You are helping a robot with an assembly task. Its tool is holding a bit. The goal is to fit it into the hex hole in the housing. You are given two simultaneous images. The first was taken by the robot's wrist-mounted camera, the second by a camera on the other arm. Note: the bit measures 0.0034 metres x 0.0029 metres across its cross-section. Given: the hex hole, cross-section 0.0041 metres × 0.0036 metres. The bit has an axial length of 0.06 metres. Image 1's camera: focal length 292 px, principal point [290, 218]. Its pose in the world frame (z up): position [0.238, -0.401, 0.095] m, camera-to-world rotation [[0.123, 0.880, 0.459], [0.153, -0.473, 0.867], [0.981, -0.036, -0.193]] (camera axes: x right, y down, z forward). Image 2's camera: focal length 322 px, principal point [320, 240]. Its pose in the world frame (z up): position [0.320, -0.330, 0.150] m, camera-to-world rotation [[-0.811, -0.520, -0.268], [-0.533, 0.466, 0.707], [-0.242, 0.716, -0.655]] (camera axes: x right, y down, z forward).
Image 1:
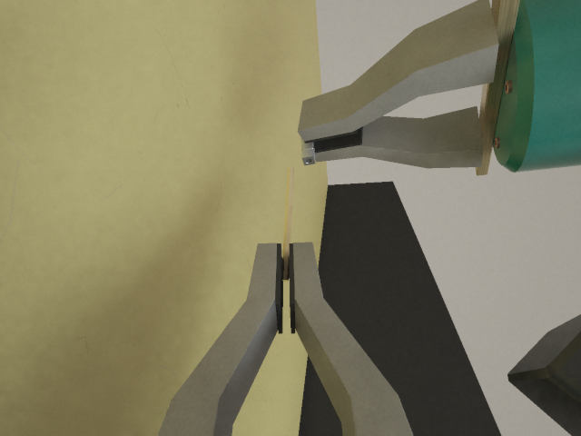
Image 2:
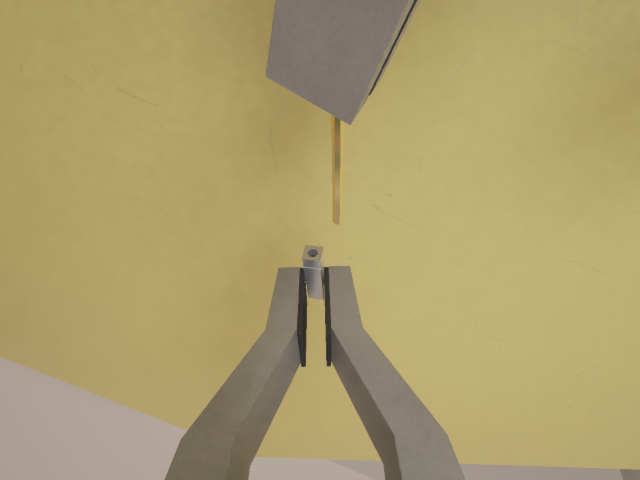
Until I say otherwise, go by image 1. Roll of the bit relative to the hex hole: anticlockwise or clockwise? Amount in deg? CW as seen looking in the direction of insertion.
Hard to tell from this view: probably between 8 degrees clockwise and 23 degrees anticlockwise. I'd look again from closer, or from another side.

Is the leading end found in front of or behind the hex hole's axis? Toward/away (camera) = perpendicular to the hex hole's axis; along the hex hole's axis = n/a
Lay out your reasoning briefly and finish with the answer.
Image 1: leading end at [291, 168], hex hole at [308, 161]
Image 2: leading end at [337, 222], hex hole at [312, 252]
Let g be the gap along the axis, d the offset away from image 1's camera, and s the offset to the right in image 1
s ≈ -9.8 mm
In image 1 it looks 3.1 mm out along the axis: 0.79 g + 0.61 d + 0.02 s = 3.1
In image 2 it looks 10.3 mm across the axis (right is positive): -0.88 d - 0.47 s = 10.3
Solving: g = 9.2 mm, d = -6.5 mm
So: in front

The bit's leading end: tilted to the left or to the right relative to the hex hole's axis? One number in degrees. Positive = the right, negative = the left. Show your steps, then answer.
Leading end at [291, 168]
50 mm back along its center line: [286, 257]
If it were straight, that would be at [293, 257]
The difference has a component of 7.2 px to the left
At about 2.18 px/mm, that's 7.2 / 2.18 = 3.3 mm
Its tail end leans asin(3.3 / 50) = 4° that way, so its leading end points to the right
So: 4
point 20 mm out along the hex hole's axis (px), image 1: [310, 191]
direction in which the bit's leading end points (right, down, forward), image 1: [0.05, -0.90, 0.44]
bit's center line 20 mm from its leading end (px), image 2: [337, 177]
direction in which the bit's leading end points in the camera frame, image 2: [0.04, 0.68, 0.74]
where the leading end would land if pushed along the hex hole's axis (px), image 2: [337, 238]
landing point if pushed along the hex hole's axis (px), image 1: [290, 154]
